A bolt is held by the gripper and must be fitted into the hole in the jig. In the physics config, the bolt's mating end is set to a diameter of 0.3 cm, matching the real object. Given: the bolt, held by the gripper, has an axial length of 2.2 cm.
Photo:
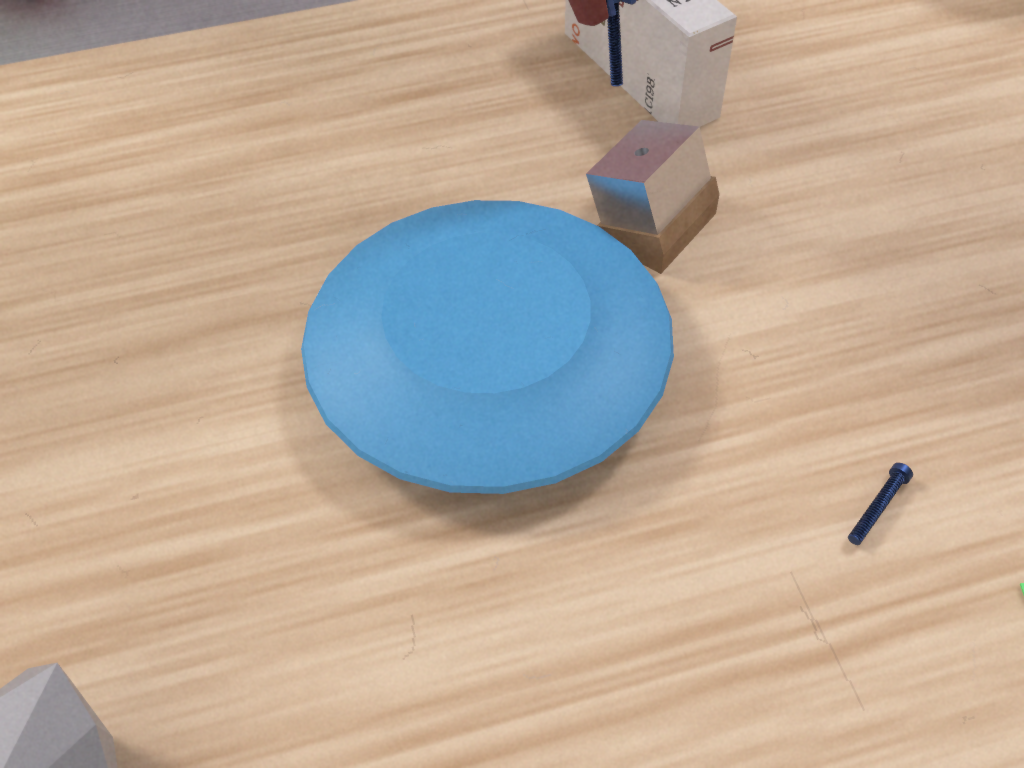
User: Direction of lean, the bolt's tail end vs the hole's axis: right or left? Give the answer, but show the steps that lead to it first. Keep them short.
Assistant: Leading end at (616, 84)
10 mm back along its center line: (614, 42)
If it were straight, that would be at (606, 44)
The difference has a component of 8.9 px right
At about 4.48 px/mm, that's 8.9 / 4.48 = 2.0 mm
Its tail end leans asin(2.0 / 10) = 12° that way, so its leading end points left
Answer: Right

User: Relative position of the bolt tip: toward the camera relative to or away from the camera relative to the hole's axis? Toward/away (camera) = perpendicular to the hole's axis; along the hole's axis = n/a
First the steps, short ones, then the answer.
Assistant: Leading end at (616, 84), hole at (641, 151)
Gap along the axis ≈ 17.6 mm
Pushed straight in, it lands at (634, 149)
Its miss has a component of 4.6 px away from the camera
Scale that way ≈ 2.07 px/mm
Offset = 4.6 / 2.07 = 2.2 mm
Answer: Away

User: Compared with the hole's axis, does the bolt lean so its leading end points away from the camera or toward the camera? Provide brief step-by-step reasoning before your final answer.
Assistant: Leading end at (616, 84)
10 mm back along its center line: (614, 42)
If it were straight, that would be at (606, 44)
The difference has a component of 1.0 px away from the camera
At about 1.87 px/mm, that's 1.0 / 1.87 = 0.5 mm
Its tail end leans asin(0.5 / 10) = 3° that way, so its leading end points toward the camera
Answer: Toward

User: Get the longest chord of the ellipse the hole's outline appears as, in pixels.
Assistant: 15

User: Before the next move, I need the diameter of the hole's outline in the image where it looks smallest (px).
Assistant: 7

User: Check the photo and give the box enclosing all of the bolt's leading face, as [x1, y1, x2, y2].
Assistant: [610, 81, 623, 86]

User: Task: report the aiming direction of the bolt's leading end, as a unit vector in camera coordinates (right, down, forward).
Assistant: [0.11, 0.79, 0.60]

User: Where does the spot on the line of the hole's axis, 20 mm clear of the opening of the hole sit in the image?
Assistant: (621, 77)

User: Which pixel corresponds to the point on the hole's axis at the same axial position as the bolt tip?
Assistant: (624, 86)
